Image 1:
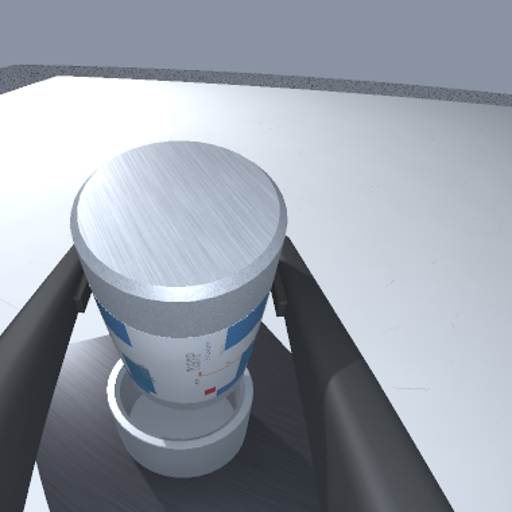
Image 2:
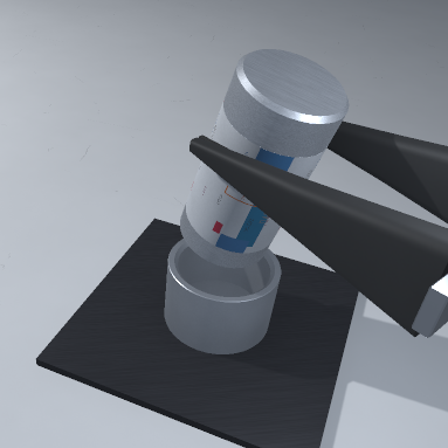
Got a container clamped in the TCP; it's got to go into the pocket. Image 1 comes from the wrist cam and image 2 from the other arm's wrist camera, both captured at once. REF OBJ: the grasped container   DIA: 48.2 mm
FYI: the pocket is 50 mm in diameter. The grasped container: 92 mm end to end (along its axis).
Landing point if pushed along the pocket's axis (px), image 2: [219, 255]
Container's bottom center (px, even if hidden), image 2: [223, 234]
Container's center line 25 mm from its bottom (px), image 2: [238, 200]

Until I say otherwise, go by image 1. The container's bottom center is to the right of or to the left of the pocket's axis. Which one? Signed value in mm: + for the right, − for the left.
3.4

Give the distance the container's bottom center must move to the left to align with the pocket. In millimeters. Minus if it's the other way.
3.4

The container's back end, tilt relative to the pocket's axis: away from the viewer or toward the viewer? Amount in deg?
15° toward

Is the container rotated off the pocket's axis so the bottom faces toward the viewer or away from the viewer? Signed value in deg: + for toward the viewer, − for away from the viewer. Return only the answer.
-15
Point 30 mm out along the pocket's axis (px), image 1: [176, 345]

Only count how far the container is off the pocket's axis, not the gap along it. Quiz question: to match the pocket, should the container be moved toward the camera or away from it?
Toward it

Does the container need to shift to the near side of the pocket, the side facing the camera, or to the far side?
near
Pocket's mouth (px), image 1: [179, 386]
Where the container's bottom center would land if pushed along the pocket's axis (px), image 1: [186, 374]
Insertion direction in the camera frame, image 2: [-0.07, 0.76, 0.65]
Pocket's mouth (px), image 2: [224, 263]
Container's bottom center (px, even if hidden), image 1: [186, 356]
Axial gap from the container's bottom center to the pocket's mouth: 13.8 mm
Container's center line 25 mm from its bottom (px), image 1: [184, 332]

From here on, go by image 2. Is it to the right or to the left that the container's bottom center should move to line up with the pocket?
Right

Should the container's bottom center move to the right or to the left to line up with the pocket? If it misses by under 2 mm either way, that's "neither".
Right
